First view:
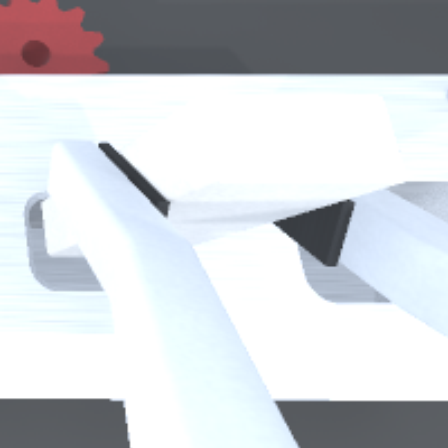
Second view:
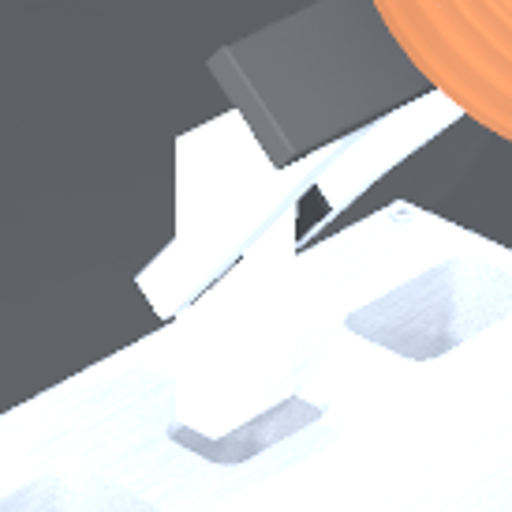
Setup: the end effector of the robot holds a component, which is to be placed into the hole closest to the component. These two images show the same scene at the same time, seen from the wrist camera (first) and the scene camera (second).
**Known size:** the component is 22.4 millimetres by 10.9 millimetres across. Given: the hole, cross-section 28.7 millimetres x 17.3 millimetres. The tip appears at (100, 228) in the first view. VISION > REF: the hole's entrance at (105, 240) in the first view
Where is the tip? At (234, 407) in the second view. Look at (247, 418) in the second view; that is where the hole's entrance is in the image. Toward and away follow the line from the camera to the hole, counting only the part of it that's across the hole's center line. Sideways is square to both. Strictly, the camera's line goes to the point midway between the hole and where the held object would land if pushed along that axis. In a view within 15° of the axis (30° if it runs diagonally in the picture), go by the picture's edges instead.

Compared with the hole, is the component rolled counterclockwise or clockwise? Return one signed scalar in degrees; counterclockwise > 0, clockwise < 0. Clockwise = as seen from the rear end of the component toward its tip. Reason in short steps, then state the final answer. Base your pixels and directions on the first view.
Across its tip, its midline runs from (96, 200) to (104, 256)
Matched to the hole, that would run from (96, 200) to (104, 256)
So it's rolled about 0°
Answer: 0

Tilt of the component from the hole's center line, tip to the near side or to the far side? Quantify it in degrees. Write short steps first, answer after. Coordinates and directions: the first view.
If it were straight, the component would be seen about 25° from end-on
It's seen about 24° from end-on
Its rear end leans 25 - 24 = 1° to the near side, so its tip points to the far side
Answer: 1° to the far side

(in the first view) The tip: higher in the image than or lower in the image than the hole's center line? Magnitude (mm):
2.4 mm higher
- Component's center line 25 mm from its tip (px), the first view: (160, 201)
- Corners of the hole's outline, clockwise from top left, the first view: (28, 197), (170, 197), (186, 284), (38, 284)
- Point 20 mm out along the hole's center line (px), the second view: (248, 330)
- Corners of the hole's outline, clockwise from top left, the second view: (164, 431), (265, 373), (329, 406), (228, 465)
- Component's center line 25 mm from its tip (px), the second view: (235, 295)
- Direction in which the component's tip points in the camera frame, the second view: [0.02, 0.79, 0.62]
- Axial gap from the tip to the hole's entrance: 2.7 mm
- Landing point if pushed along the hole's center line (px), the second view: (234, 418)
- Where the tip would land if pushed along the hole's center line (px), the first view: (95, 230)
